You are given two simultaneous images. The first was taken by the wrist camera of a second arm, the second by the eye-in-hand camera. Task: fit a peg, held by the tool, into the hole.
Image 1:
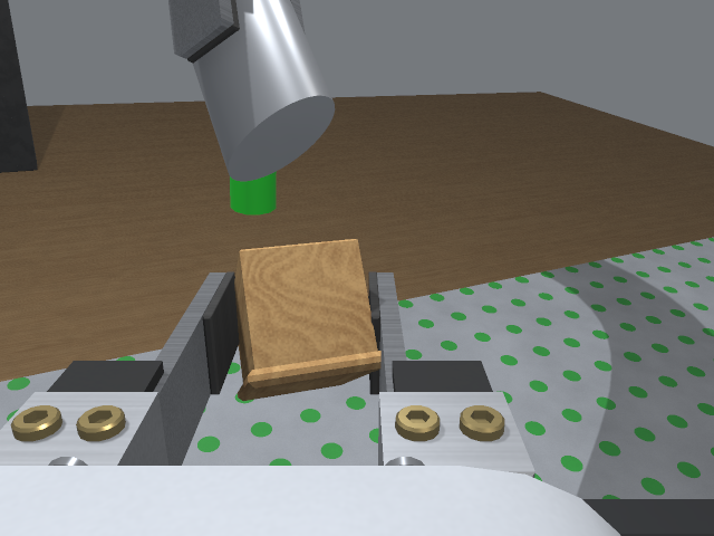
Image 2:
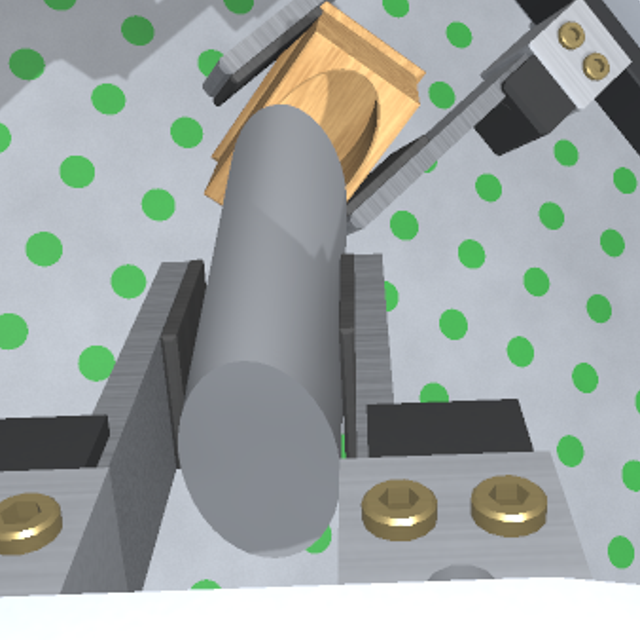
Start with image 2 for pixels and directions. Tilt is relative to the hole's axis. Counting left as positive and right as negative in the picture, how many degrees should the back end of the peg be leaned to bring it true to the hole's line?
4°
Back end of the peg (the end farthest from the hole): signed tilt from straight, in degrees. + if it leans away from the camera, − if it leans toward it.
13°
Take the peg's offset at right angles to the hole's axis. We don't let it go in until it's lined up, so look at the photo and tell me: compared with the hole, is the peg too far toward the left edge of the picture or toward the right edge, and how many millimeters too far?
Toward the left edge, 1.7 mm
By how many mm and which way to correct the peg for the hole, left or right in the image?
1.7 mm right
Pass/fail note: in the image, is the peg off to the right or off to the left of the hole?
Off to the left
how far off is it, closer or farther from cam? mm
closer, 2.0 mm
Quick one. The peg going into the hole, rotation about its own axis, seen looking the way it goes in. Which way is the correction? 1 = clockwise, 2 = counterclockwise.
1
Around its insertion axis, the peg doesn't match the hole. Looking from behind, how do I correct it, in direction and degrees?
Clockwise by 39°
